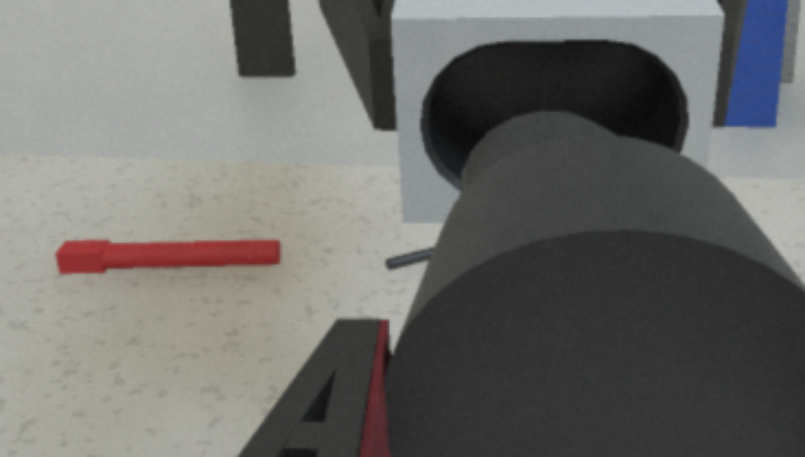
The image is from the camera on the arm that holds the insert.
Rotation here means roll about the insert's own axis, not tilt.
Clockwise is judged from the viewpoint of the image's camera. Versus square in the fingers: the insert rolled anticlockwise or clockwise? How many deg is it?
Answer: clockwise, 31.3°
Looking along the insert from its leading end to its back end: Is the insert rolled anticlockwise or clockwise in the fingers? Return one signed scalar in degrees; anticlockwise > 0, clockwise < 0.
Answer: 31.3
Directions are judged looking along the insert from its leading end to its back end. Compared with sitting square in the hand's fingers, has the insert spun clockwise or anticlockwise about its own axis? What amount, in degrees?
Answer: anticlockwise, 31.3°
